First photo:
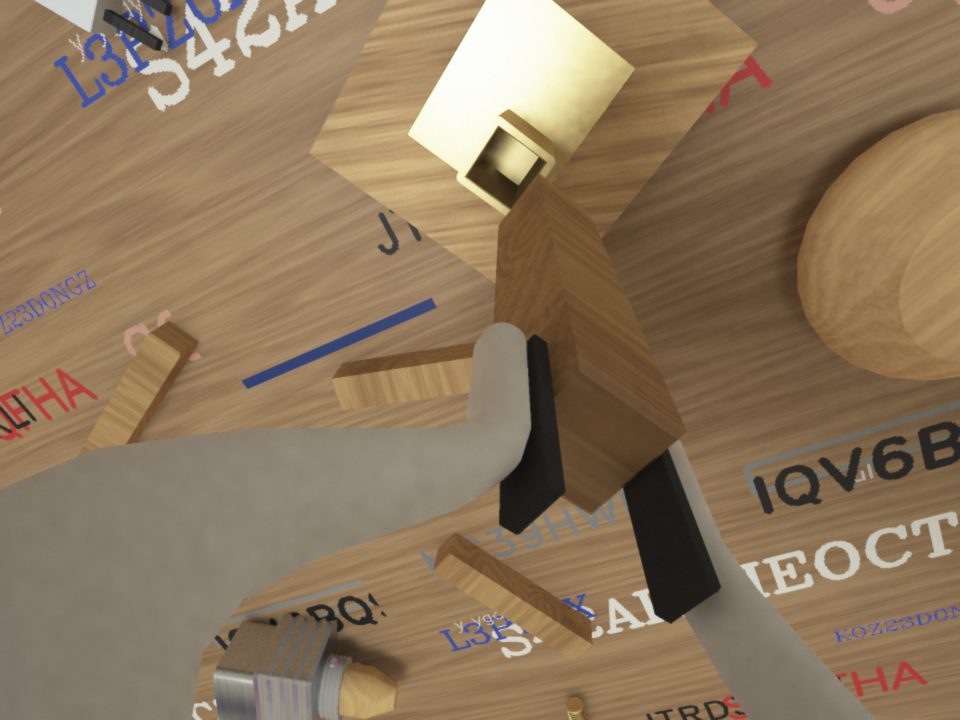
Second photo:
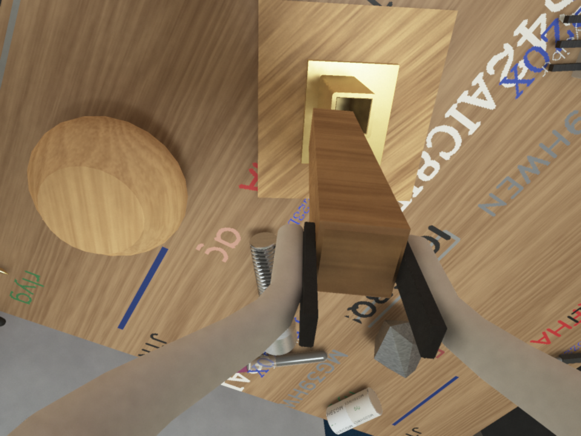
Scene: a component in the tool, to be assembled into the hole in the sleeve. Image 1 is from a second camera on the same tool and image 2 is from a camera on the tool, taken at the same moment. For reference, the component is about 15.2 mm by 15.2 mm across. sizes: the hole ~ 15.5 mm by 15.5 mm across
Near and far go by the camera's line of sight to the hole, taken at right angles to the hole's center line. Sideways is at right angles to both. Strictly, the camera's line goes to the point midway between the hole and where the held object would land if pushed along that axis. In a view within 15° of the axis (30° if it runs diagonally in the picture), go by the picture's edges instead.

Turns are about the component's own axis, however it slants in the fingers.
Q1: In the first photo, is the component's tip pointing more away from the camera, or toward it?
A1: away
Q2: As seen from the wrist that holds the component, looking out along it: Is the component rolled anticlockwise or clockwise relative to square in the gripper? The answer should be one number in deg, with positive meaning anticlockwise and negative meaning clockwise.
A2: 0
